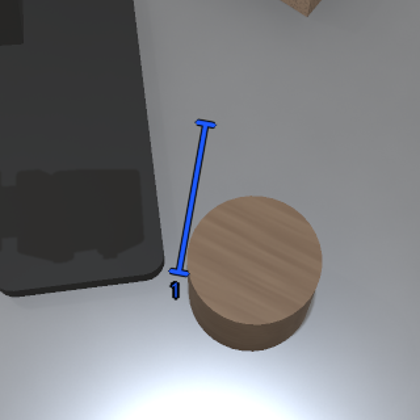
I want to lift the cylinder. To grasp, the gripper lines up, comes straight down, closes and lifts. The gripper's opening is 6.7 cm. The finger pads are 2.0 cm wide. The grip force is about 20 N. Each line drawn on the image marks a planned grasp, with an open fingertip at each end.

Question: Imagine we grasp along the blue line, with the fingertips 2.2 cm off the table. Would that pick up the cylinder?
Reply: No
